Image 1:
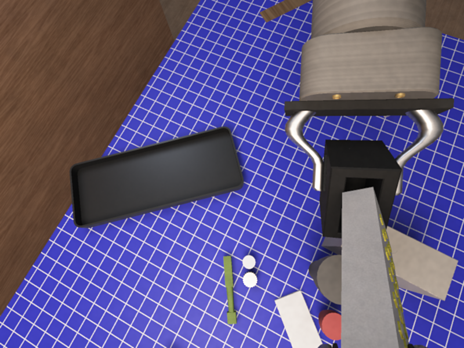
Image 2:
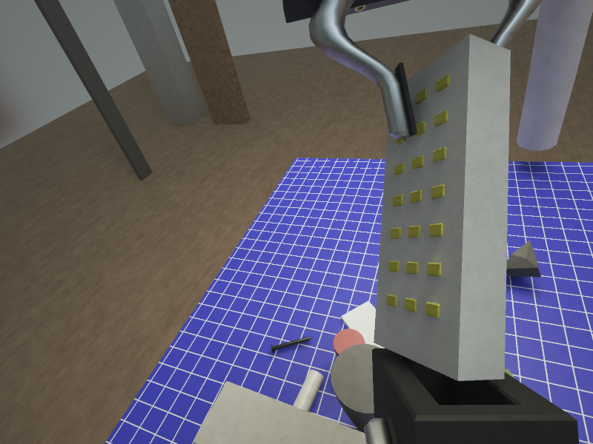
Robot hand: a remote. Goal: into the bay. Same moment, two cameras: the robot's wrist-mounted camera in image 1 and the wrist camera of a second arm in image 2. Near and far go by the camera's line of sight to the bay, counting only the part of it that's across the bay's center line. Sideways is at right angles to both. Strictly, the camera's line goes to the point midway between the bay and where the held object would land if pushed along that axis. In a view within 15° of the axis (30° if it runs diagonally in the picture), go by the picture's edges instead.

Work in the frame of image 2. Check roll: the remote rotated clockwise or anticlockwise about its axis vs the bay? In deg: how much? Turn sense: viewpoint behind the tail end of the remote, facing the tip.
22.2° anticlockwise
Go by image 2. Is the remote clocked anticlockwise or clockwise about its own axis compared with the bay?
Anticlockwise
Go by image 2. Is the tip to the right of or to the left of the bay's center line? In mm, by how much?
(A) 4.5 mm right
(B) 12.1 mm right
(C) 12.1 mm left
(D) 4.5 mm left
D
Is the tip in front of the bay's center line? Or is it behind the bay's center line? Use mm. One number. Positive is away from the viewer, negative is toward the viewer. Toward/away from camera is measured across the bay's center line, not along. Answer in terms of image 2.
1.4
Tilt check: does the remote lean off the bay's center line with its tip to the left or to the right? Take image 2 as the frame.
Left
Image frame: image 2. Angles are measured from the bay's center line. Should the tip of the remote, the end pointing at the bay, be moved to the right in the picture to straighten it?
Yes
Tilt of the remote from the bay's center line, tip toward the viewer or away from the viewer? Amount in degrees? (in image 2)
5.3° toward
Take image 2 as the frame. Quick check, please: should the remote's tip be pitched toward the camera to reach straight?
No
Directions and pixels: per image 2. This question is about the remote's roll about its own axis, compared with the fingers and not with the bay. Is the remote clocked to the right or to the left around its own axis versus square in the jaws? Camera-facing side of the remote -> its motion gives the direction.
Right
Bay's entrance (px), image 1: (359, 208)
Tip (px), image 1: (365, 215)
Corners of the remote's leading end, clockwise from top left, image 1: (342, 192), (373, 186), (388, 238), (359, 241)
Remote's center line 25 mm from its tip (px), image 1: (369, 245)
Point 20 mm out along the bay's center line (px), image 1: (365, 229)
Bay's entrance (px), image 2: (445, 372)
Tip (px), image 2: (429, 358)
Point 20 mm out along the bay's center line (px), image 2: (442, 308)
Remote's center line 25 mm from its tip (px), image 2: (433, 281)
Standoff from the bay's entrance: 3.3 mm
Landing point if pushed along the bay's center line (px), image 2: (430, 368)
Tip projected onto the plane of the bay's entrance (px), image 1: (364, 212)
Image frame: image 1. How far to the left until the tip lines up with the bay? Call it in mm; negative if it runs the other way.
2.4
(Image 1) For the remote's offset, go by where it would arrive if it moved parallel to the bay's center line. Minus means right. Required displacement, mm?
2.4 mm
